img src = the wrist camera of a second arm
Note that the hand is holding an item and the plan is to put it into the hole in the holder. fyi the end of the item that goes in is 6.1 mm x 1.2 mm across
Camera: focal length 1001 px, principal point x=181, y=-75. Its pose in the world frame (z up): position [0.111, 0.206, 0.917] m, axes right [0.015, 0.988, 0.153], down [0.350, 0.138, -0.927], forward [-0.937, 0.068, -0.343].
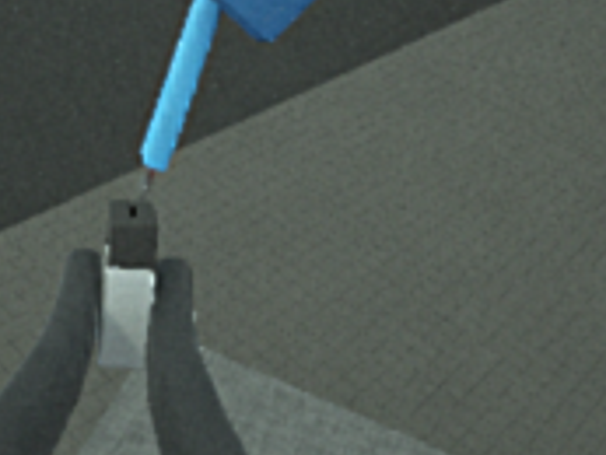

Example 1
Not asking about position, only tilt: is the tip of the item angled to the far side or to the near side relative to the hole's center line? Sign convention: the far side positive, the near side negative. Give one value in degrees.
3

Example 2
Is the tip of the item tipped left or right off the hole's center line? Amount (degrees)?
13° left

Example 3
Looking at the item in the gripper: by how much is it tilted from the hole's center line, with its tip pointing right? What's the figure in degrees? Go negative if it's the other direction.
-13

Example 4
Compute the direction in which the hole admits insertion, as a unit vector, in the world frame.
[0.32, 0.04, -0.95]

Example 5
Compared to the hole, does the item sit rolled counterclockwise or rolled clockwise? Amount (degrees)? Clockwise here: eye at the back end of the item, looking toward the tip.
Can't tell exactly from this view: probably between 26° clockwise and 18° counterclockwise. A closer look or another angle would help.

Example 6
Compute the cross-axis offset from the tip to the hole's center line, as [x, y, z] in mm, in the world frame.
[-0.7, -1.0, -0.3]
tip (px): x=141, y=194
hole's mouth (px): x=133, y=211
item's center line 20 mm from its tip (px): x=180, y=83
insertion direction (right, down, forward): [-0.10, 0.99, 0.03]
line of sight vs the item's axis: 71°
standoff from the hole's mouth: 3.2 mm
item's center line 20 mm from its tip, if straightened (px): x=153, y=76
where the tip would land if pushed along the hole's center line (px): x=139, y=213
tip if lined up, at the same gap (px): x=135, y=192
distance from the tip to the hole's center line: 1.2 mm
